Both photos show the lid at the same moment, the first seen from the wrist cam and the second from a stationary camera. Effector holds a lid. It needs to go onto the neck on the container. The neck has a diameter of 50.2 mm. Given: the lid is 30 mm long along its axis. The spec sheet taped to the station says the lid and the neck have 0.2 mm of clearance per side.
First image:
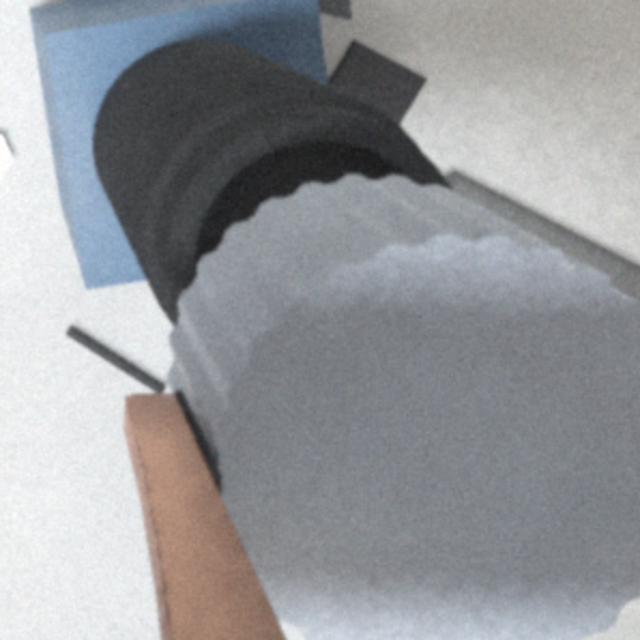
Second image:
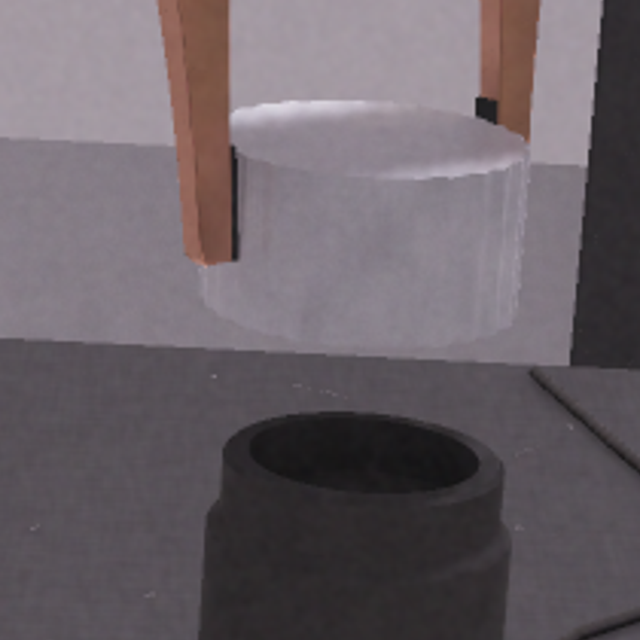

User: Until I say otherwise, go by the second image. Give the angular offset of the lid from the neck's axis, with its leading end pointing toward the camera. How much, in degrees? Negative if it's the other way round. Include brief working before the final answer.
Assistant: Leading end at [357, 300]
20 mm back along its center line: [365, 191]
If it were straight, that would be at [365, 191]
The difference has a component of 0.1 px toward the camera
At about 1.42 px/mm, that's 0.1 / 1.42 = 0.1 mm
Its tail end leans asin(0.1 / 20) = 0° that way
So: 0
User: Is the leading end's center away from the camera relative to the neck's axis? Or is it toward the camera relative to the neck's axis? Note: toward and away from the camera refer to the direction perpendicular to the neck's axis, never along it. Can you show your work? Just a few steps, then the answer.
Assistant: The second image: leading end at [357, 300], neck at [363, 454]
The first image: leading end at [361, 363], neck at [317, 260]
Let g be the gap along the axis, d the offset away from the second image's camera, and s the offset to the right in the second image
s ≈ -3.1 mm
In the second image it looks 27.1 mm out along the axis: 0.95 g + 0.32 d = 27.1
In the first image it looks 6.1 mm across the axis (down is positive): 1.0 d + 0.09 s = 6.1
Solving: g = 26.4 mm, d = 6.4 mm
So: away
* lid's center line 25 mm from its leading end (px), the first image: [435, 446]
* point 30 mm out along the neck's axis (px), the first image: [385, 327]
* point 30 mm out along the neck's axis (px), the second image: [375, 292]
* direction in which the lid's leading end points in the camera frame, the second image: [-0.04, 0.95, 0.31]
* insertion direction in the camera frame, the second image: [-0.04, 0.95, 0.30]
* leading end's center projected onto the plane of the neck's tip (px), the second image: [347, 441]
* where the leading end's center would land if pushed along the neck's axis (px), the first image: [305, 300]
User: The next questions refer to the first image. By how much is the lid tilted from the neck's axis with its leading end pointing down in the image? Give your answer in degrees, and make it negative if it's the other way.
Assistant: 0
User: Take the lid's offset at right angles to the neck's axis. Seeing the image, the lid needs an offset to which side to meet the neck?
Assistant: The right
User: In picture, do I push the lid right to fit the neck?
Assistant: Yes
